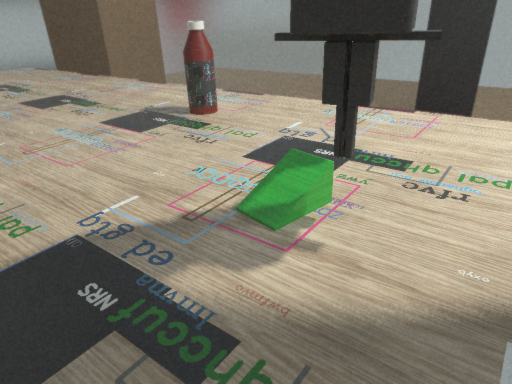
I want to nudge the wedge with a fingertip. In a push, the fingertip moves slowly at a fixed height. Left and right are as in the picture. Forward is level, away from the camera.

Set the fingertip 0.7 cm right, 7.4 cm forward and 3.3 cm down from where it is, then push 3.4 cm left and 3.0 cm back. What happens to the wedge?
It slides along with almost no turn.
